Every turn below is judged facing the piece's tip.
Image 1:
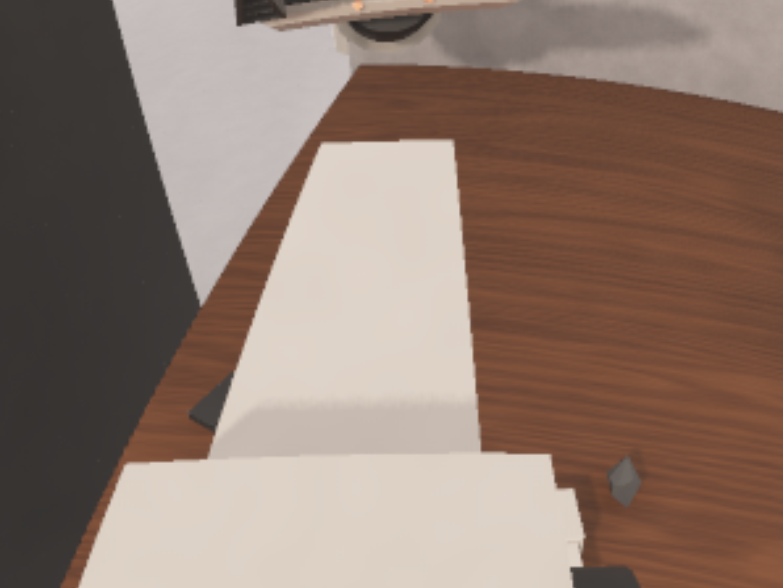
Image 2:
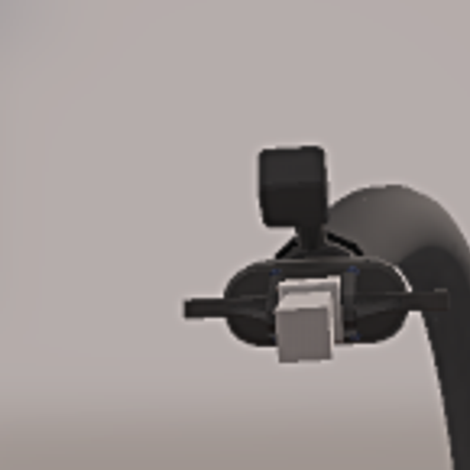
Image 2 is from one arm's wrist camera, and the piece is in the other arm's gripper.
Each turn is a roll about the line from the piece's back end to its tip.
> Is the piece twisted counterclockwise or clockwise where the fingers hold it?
Counterclockwise

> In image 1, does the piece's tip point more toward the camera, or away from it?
Away
